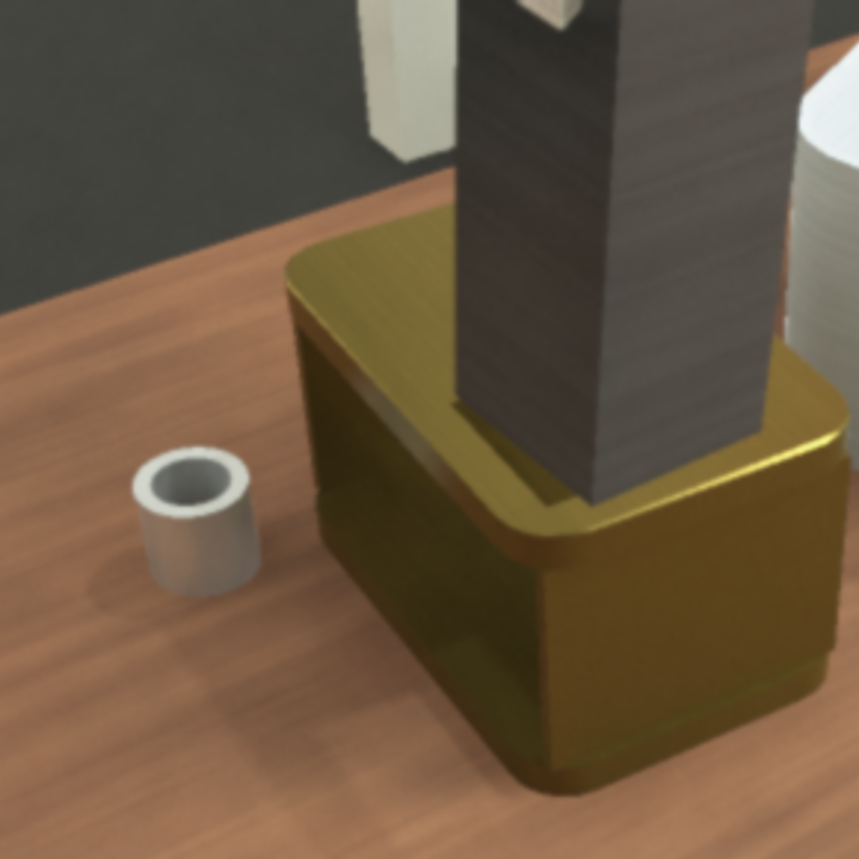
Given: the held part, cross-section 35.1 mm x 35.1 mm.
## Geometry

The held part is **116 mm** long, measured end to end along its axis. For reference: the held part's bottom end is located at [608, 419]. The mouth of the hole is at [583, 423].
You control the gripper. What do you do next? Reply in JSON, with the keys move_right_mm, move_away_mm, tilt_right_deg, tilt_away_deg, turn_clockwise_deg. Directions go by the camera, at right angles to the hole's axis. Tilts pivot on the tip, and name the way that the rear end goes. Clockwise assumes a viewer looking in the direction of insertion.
{"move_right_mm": -4.3, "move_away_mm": 35.9, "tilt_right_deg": -4, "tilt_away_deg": 0, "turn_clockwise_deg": 8}
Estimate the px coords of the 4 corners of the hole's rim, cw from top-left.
[449, 403], [616, 347], [718, 444], [546, 507]
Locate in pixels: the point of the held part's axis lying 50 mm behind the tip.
[626, 139]
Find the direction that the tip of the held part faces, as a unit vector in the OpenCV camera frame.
[-0.12, 0.72, 0.68]
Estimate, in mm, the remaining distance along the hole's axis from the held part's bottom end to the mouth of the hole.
27.4 mm
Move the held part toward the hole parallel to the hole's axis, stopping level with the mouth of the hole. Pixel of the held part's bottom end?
[610, 549]
